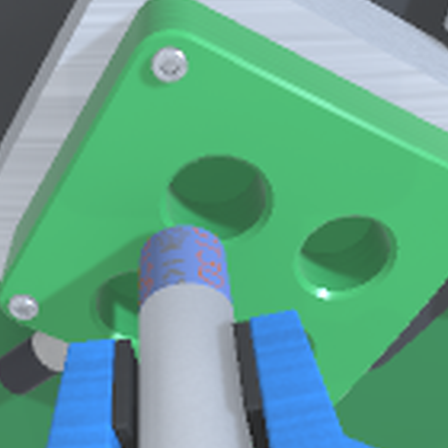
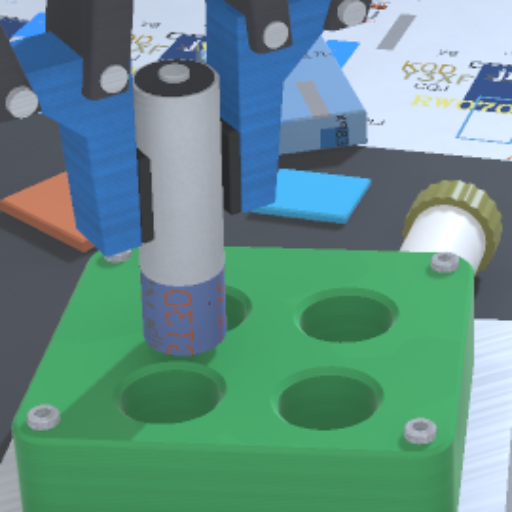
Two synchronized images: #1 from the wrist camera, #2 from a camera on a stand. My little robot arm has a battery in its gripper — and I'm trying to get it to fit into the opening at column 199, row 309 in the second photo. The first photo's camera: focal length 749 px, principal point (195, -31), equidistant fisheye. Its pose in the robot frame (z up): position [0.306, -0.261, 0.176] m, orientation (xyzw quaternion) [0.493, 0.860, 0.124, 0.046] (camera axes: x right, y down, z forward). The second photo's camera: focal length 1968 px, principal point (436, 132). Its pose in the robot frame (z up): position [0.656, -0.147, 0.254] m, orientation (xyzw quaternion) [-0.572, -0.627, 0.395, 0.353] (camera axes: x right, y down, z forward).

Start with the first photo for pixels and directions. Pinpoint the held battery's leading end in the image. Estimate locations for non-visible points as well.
(182, 257)

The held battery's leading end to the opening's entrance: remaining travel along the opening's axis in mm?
1.8 mm

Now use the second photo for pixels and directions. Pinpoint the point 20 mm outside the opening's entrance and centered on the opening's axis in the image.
(192, 211)

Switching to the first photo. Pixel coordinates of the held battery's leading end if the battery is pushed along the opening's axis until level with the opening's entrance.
(182, 250)

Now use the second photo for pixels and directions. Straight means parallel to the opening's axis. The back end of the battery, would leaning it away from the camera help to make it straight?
Yes

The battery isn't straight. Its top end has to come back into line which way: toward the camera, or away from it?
away

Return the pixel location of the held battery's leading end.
(185, 333)

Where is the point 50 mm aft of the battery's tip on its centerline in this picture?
(174, 77)

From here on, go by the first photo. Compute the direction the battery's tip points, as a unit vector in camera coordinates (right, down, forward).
[-0.05, -0.32, 0.95]

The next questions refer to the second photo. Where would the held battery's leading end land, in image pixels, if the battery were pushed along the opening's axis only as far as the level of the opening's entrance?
(185, 342)

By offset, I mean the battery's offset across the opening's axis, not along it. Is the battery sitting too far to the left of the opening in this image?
Yes

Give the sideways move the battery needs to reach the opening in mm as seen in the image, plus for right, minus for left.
+2.8 mm

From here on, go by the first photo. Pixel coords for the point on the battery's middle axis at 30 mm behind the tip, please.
(191, 393)

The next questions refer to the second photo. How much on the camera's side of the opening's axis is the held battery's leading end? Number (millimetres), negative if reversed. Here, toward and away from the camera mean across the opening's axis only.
10.7

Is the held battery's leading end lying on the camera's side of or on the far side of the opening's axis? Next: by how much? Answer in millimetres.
Camera's side, 10.7 mm

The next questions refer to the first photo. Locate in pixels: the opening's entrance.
(216, 204)

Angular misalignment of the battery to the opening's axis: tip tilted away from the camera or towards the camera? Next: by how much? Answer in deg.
Towards, 3°

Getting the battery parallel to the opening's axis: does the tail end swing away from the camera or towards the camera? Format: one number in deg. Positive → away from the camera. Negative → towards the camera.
-3
